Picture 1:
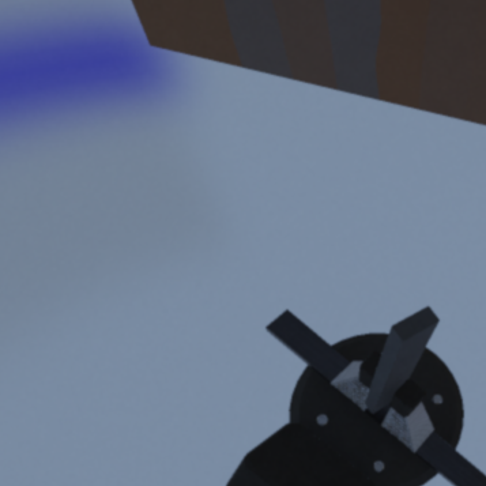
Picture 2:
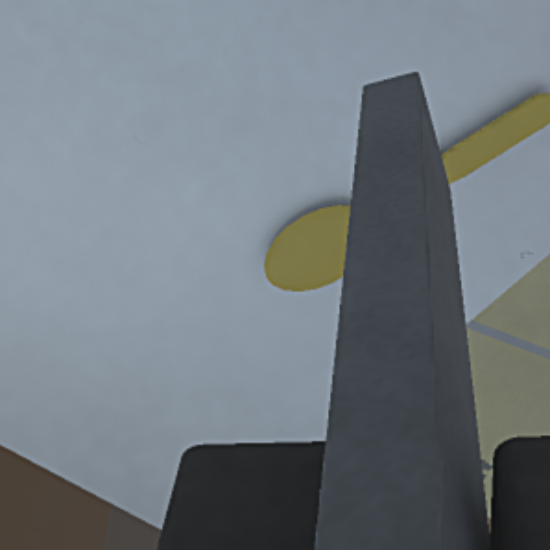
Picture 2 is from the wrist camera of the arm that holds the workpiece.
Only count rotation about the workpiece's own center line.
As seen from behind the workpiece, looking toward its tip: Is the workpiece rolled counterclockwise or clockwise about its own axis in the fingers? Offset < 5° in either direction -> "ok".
counterclockwise
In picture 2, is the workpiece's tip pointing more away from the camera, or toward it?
away
